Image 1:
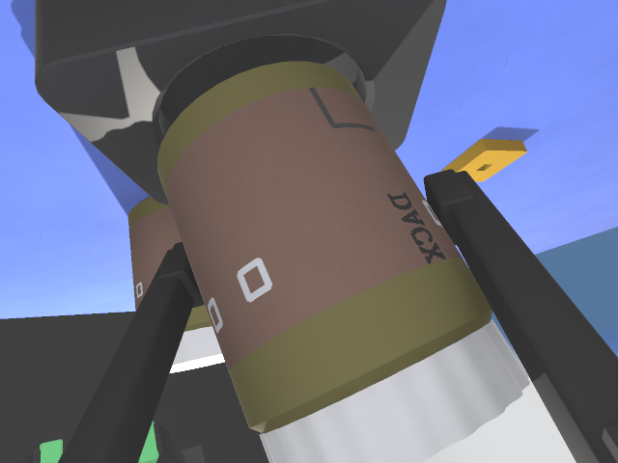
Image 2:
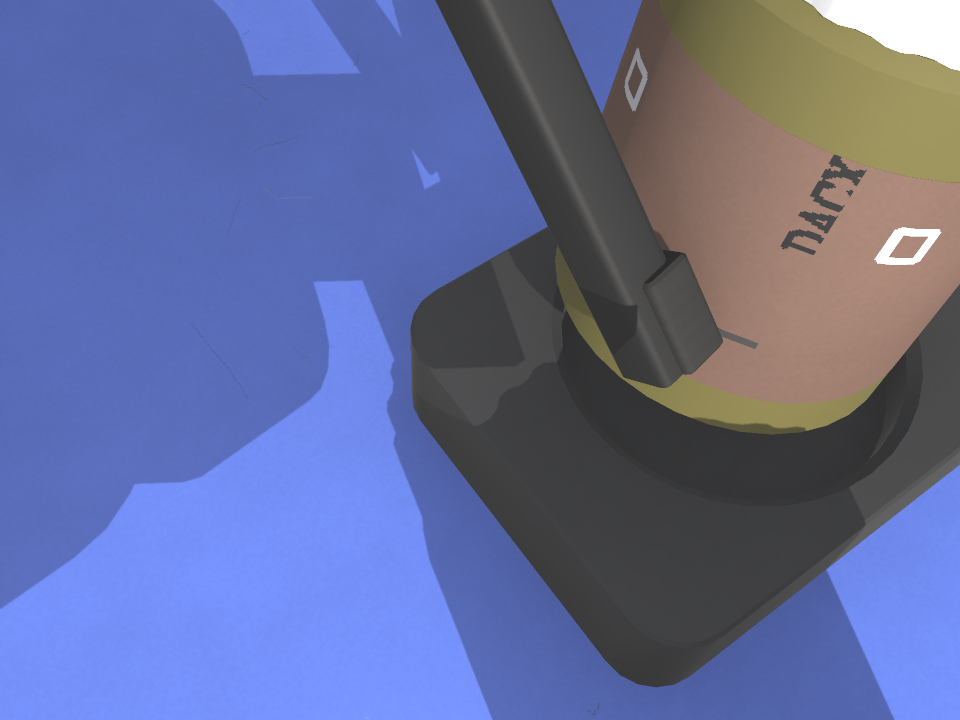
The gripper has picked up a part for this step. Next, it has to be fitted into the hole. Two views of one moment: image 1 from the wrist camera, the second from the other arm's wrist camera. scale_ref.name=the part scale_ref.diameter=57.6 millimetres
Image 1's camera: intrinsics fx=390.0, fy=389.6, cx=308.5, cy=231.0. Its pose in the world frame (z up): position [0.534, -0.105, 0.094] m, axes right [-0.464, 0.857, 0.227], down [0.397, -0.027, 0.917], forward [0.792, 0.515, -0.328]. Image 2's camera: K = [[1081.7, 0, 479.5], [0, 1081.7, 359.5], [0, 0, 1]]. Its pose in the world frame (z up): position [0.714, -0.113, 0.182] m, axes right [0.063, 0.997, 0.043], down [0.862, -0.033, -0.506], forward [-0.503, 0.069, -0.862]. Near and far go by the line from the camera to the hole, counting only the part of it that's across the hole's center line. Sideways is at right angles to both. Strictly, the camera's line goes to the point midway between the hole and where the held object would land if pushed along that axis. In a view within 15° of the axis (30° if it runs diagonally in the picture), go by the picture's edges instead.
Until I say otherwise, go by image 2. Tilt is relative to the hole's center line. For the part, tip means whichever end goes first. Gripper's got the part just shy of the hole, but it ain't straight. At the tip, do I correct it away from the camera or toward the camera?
Away
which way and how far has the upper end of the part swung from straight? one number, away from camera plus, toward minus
+11°
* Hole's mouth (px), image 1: (268, 124)
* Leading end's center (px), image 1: (261, 142)
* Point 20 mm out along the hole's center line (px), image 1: (282, 184)
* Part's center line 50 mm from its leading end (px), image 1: (341, 306)
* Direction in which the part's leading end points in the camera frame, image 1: [-0.42, -0.84, 0.34]
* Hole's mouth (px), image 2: (736, 333)
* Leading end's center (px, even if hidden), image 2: (718, 298)
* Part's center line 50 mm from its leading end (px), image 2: (854, 51)
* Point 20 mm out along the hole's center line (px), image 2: (767, 267)
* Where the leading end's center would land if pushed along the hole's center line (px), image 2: (707, 324)
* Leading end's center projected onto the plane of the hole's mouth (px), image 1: (256, 118)
